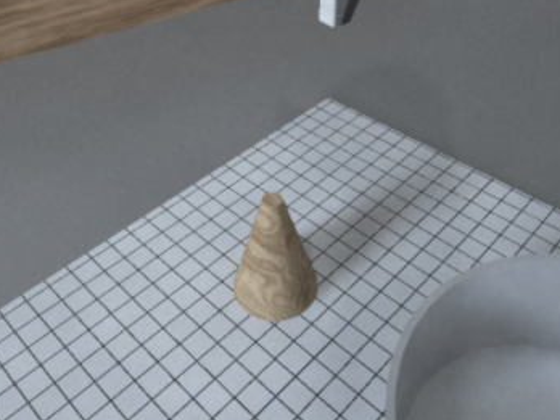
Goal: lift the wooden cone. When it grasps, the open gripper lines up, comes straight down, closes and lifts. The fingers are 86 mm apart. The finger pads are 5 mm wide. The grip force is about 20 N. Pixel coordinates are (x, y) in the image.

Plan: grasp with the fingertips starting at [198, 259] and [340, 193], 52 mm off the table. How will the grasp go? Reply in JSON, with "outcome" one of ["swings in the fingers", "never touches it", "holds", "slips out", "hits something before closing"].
{"outcome": "holds"}
